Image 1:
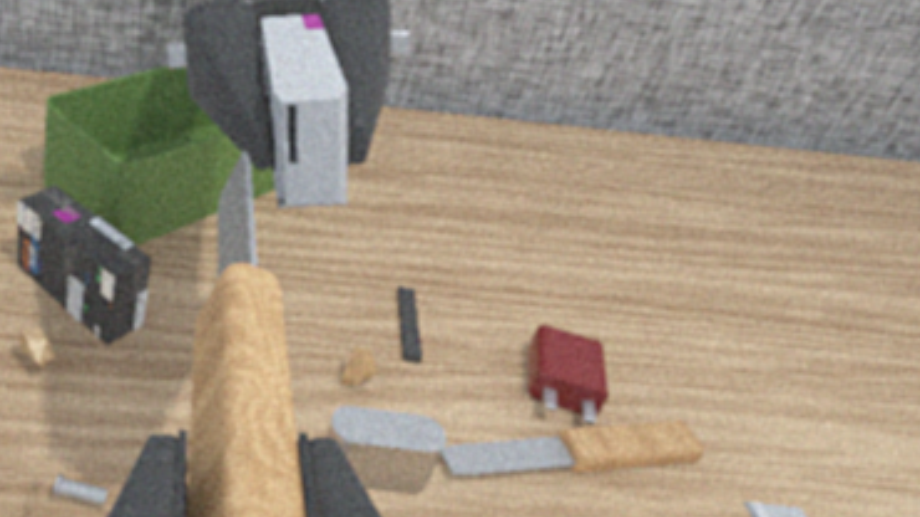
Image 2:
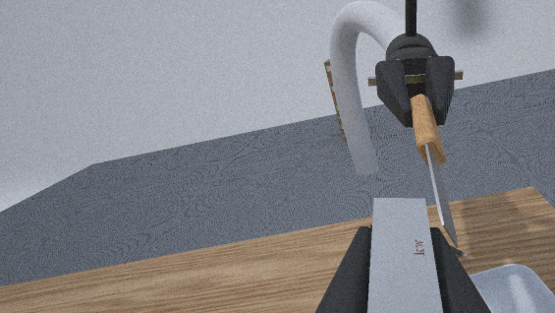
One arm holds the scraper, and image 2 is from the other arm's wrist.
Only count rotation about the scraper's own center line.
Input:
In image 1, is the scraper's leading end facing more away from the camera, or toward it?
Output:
Away

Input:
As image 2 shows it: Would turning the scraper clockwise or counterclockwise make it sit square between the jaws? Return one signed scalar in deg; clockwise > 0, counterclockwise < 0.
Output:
24

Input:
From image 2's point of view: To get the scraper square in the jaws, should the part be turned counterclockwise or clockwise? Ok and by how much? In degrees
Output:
24° clockwise
